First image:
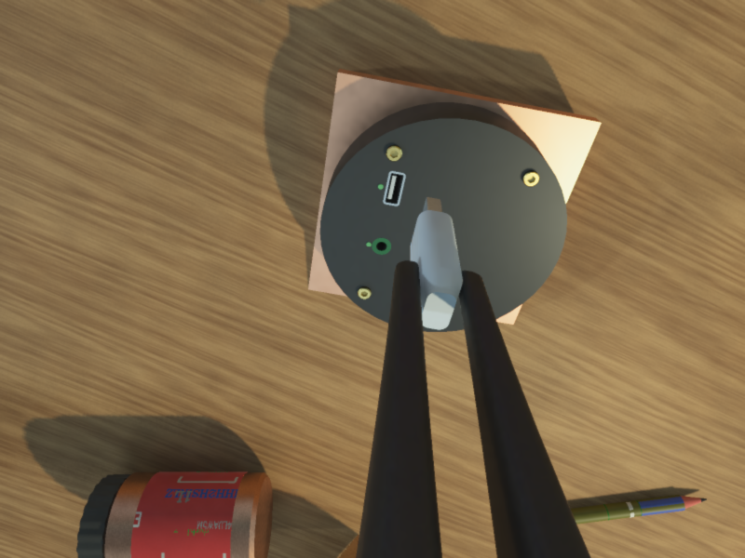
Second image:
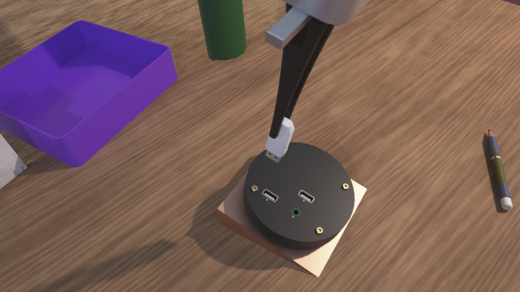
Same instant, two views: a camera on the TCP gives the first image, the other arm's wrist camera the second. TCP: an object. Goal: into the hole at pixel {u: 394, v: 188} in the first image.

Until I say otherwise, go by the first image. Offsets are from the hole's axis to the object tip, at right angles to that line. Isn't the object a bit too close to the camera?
Yes
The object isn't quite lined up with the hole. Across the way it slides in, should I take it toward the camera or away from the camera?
away
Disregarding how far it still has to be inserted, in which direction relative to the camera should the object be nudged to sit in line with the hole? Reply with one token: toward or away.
away
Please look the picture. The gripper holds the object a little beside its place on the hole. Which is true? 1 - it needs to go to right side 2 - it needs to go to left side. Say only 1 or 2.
2
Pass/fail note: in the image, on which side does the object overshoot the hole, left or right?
Right
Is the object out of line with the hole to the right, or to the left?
right
